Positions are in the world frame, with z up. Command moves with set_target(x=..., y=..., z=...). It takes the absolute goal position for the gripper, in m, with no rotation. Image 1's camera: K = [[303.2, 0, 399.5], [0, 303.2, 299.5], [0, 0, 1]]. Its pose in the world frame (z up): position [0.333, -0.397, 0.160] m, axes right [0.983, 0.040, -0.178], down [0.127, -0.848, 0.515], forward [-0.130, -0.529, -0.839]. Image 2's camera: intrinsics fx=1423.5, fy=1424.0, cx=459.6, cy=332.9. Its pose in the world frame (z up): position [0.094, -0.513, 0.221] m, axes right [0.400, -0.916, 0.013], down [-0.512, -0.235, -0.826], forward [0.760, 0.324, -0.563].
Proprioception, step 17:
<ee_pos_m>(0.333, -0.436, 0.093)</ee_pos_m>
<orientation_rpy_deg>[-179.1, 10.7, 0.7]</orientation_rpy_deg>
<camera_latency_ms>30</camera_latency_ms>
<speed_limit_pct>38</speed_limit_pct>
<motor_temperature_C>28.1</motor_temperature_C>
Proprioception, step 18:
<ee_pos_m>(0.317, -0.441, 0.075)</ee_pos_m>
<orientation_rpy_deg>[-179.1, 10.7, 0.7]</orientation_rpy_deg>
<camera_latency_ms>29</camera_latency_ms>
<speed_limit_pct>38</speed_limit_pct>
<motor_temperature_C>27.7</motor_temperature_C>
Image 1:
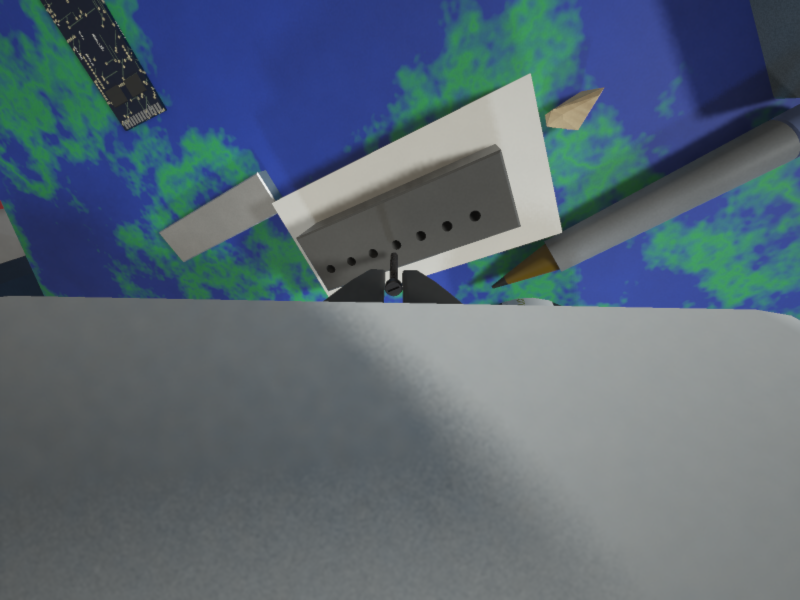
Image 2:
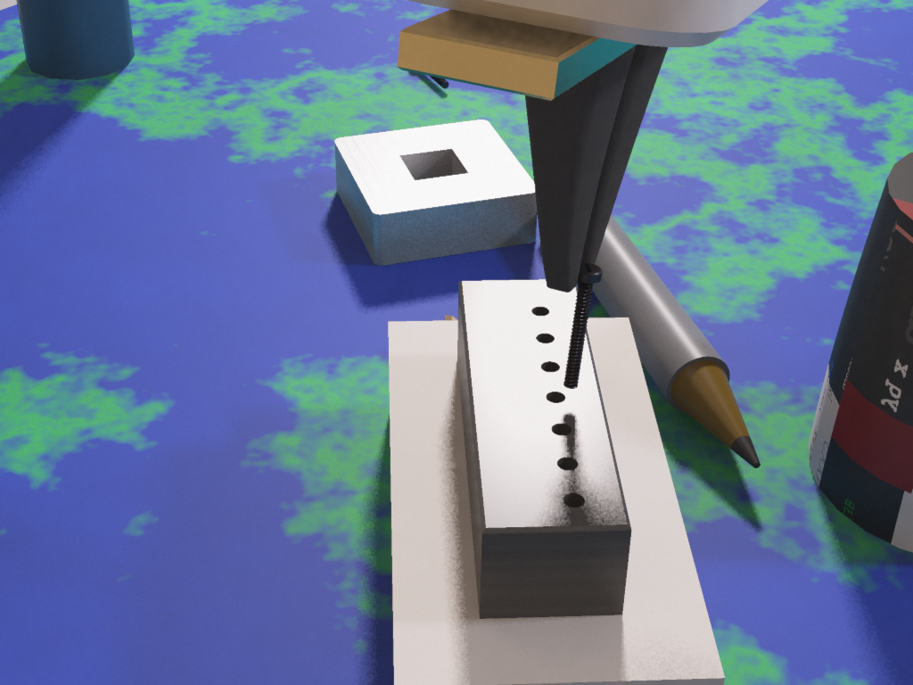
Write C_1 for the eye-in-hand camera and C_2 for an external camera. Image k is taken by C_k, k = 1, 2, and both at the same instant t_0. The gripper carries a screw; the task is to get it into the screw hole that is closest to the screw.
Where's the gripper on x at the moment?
0.317 m
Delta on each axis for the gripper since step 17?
(-0.016, -0.005, -0.018)
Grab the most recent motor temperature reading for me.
27.7 C
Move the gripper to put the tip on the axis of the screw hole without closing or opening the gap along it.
set_target(x=0.317, y=-0.438, z=0.075)
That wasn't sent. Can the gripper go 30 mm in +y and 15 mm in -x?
set_target(x=0.302, y=-0.411, z=0.075)
